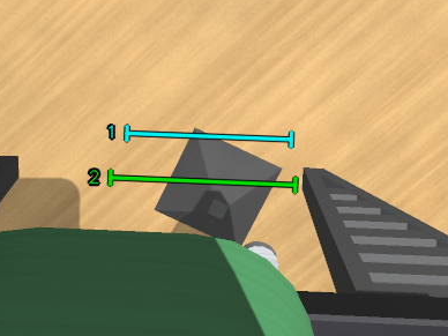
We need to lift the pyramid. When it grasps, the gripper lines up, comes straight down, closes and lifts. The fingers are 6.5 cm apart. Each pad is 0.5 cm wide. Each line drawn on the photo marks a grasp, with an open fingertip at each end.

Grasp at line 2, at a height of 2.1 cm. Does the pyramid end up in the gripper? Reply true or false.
false
